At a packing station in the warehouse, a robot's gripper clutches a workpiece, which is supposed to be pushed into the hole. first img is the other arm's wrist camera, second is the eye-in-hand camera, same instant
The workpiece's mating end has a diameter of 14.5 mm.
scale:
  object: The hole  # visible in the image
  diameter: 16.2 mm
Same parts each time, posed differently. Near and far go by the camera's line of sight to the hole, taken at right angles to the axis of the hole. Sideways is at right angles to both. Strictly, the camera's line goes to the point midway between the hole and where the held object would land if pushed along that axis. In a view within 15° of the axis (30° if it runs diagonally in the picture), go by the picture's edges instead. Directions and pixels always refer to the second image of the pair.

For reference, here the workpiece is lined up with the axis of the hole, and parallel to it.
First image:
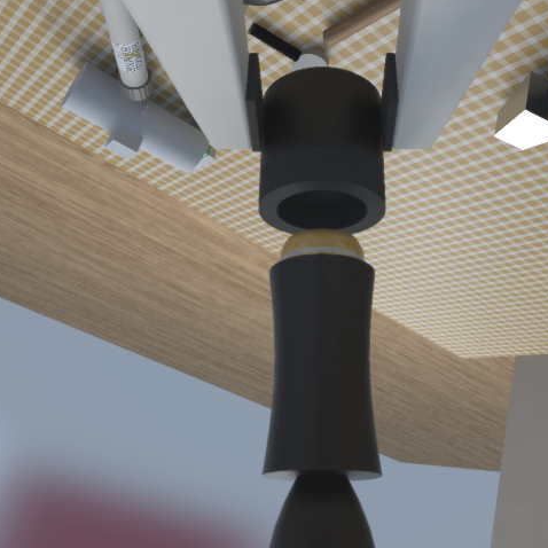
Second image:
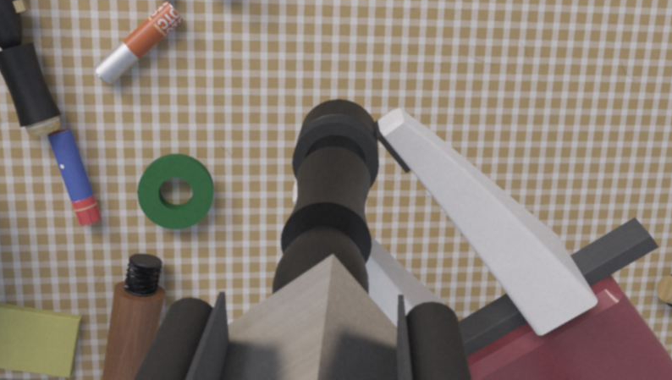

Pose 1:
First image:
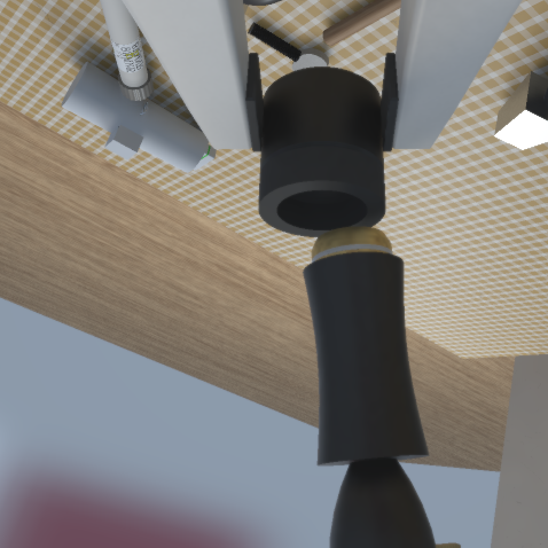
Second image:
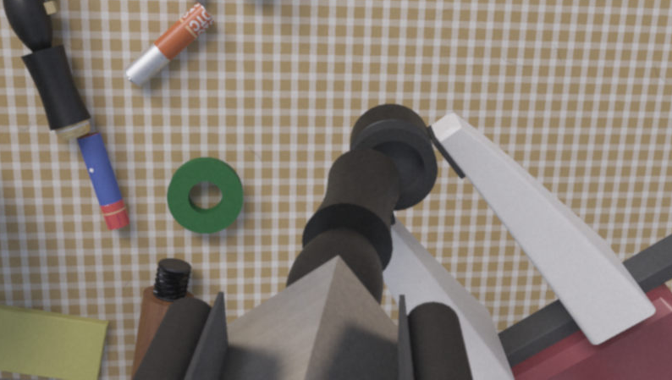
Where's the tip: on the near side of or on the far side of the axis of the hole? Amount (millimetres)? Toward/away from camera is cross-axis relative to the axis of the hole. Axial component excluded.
Near side, 0.7 mm

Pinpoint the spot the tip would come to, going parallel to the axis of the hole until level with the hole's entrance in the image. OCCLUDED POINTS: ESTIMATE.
x=366, y=169

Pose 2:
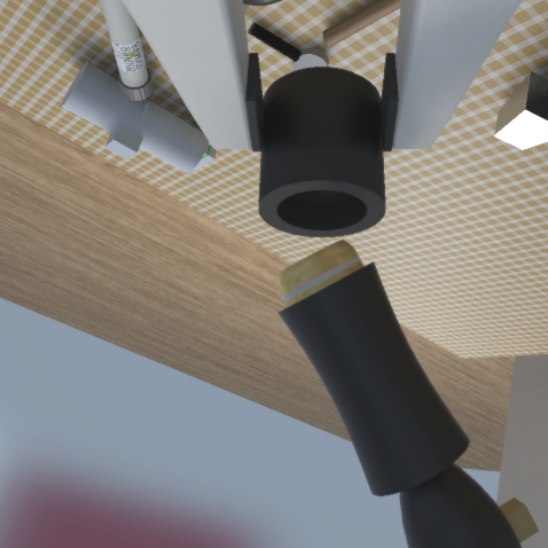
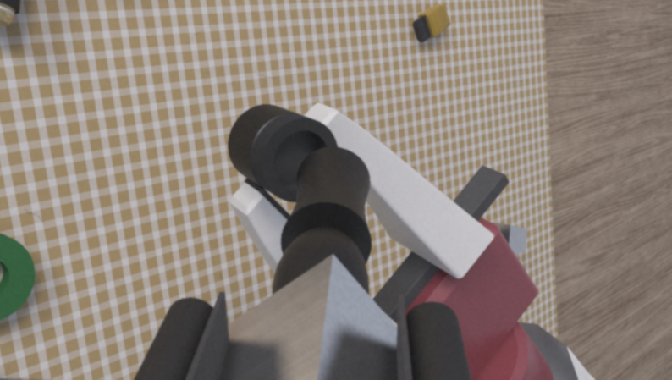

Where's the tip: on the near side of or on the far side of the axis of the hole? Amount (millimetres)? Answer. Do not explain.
Far side, 4.0 mm

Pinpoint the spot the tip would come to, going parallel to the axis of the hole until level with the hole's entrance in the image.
x=314, y=163

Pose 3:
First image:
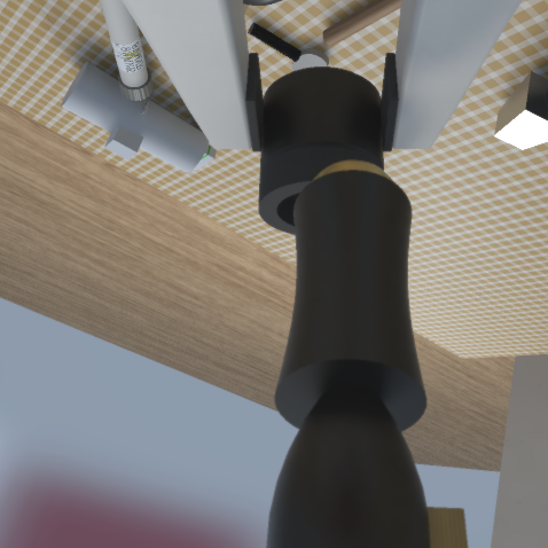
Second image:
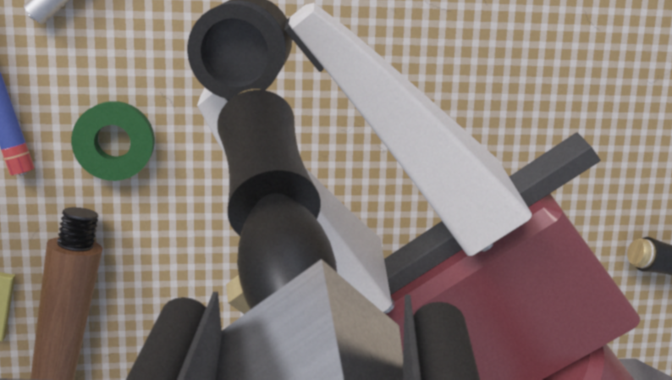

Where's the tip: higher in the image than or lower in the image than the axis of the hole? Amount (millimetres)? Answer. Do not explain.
Lower, 13.6 mm

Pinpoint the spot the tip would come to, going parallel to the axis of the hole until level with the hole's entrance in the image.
x=255, y=109

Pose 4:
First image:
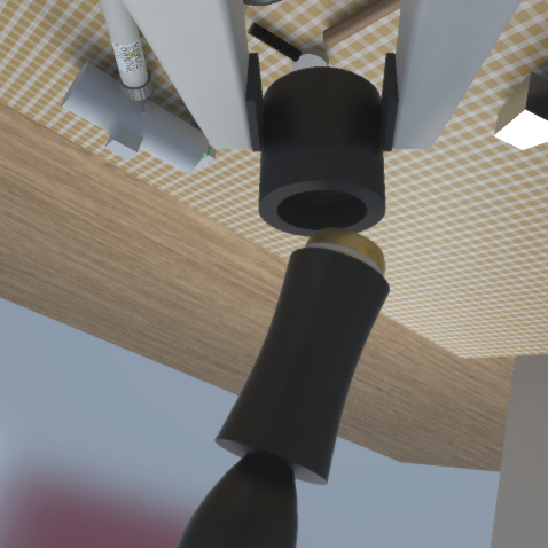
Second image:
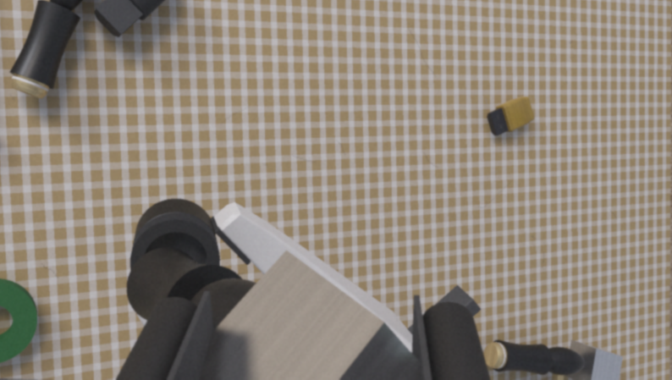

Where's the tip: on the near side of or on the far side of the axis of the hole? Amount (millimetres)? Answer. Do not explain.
Far side, 2.7 mm

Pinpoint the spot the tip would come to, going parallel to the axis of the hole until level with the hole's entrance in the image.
x=159, y=272

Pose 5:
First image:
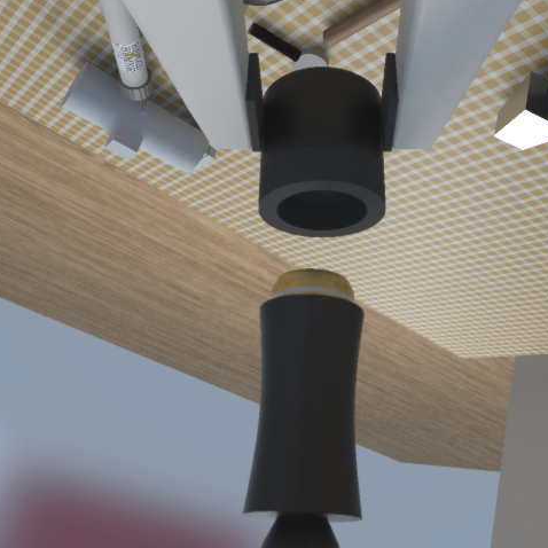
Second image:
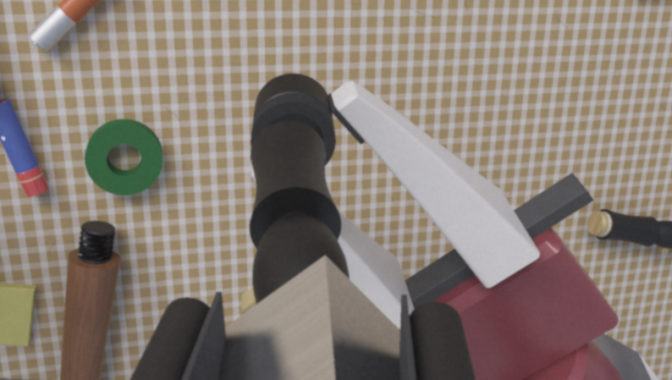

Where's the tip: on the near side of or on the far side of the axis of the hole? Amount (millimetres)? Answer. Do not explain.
Near side, 4.3 mm

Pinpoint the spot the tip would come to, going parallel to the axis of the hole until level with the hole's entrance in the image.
x=287, y=126
